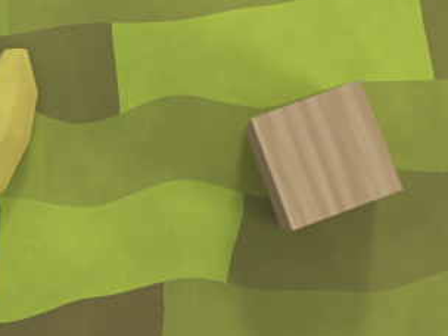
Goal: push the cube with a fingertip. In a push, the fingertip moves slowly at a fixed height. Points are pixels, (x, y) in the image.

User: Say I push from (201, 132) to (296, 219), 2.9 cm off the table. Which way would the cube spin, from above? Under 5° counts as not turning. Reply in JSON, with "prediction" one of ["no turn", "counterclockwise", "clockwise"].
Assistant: {"prediction": "counterclockwise"}
